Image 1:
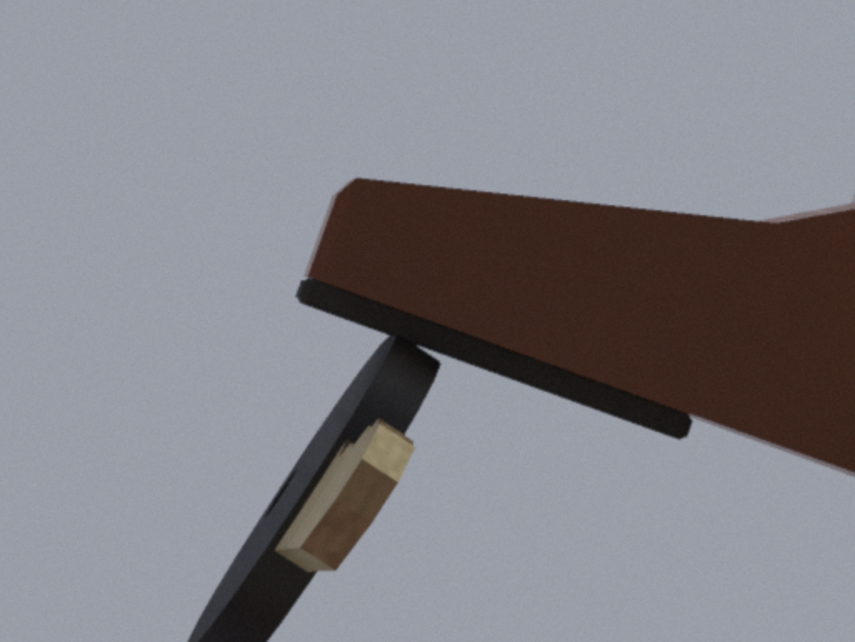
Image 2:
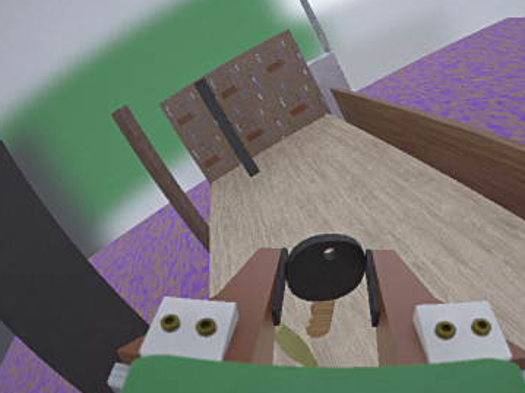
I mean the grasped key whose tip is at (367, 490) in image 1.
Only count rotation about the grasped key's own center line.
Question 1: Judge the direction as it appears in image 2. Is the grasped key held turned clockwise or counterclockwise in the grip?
counterclockwise
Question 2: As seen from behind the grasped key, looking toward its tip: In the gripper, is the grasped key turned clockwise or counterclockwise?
counterclockwise
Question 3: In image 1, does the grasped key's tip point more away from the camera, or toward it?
toward
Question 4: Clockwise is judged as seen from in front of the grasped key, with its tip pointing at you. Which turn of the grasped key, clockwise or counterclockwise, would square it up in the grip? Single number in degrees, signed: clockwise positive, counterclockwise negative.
-14
